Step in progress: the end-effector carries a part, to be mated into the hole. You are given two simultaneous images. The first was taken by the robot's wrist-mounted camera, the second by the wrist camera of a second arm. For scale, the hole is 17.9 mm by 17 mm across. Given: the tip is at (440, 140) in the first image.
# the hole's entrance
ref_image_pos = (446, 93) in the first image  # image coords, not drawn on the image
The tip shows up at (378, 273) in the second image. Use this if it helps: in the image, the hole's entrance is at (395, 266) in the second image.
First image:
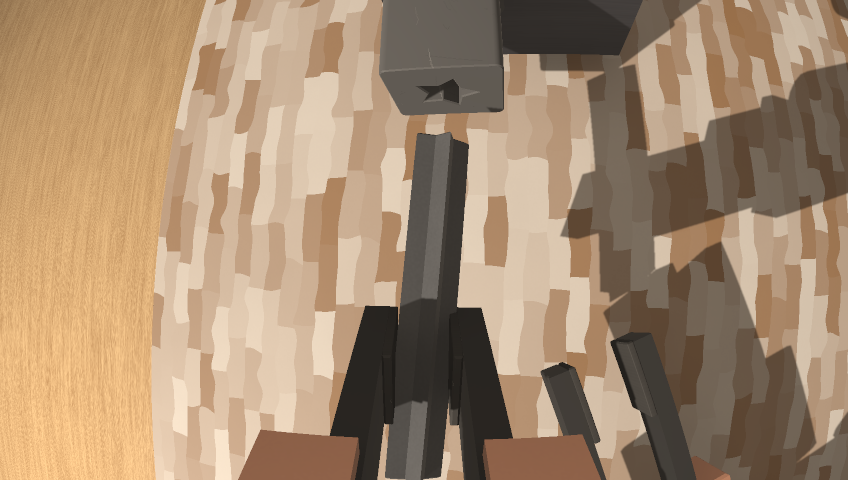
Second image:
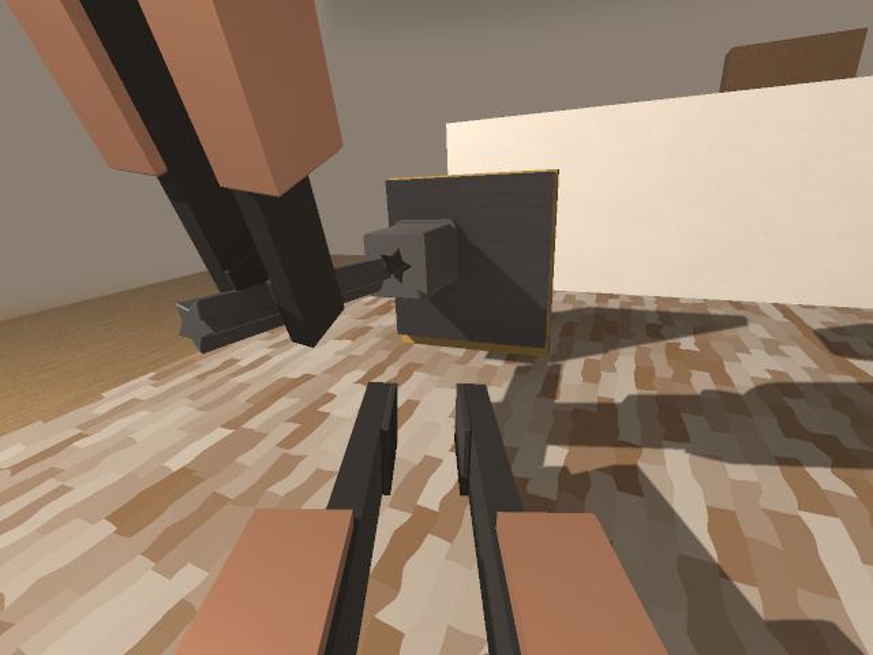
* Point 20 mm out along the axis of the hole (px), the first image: (446, 156)
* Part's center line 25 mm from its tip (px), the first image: (433, 224)
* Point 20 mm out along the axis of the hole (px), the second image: (376, 275)
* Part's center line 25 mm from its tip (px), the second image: (346, 282)
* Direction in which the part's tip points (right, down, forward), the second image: [0.43, -0.26, 0.86]
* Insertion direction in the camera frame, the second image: [0.37, -0.33, 0.87]
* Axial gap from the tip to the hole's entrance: 15.1 mm
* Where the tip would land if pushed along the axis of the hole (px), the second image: (392, 266)
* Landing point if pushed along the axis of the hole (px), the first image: (440, 93)
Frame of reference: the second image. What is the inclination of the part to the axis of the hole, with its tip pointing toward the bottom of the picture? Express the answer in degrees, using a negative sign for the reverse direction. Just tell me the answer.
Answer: 5
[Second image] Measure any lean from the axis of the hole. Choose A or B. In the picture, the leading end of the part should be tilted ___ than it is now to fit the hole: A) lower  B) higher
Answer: B
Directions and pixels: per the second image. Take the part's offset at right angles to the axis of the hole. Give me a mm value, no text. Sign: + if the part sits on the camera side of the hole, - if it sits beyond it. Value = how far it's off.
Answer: -1.7
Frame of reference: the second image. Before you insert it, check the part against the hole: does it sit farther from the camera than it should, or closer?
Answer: Farther
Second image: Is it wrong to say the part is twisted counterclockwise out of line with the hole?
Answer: Yes
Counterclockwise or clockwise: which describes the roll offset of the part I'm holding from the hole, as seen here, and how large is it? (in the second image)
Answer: Clockwise, 9°.
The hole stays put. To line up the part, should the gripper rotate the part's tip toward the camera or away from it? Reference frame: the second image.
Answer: Rotate the tip 2° away from the camera.
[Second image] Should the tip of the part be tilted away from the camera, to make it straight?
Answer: Yes
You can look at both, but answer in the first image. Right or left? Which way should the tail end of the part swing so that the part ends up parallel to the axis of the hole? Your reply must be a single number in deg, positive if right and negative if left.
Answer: 4
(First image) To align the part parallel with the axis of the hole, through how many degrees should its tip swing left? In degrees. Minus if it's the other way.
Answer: 4
